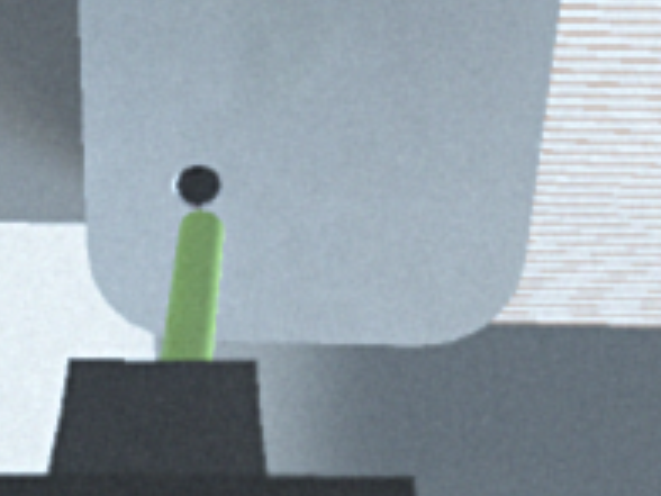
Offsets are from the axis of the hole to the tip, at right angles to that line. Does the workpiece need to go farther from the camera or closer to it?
Farther from the camera, by 5 mm.

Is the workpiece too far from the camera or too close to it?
Too close to the camera, by 5 mm.

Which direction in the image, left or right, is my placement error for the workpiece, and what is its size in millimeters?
Right, 1 mm

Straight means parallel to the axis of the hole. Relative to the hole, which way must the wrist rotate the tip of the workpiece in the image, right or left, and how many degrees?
Left, 2 degrees

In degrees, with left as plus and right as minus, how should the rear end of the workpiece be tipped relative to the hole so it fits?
-2°
